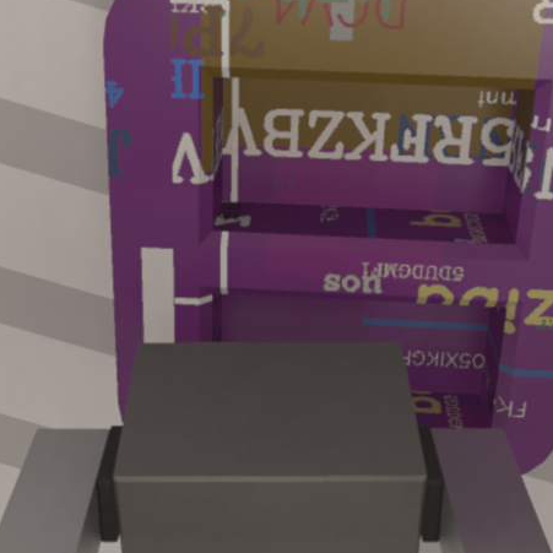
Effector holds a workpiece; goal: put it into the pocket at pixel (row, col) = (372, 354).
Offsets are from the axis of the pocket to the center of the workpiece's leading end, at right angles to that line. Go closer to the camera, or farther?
Farther.
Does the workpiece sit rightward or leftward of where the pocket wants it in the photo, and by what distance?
Leftward, 14 mm
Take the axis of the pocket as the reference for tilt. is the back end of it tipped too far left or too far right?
right
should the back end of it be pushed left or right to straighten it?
left
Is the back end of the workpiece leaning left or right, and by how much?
Right, 4.0°
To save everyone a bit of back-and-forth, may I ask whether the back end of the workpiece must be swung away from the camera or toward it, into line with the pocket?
Toward
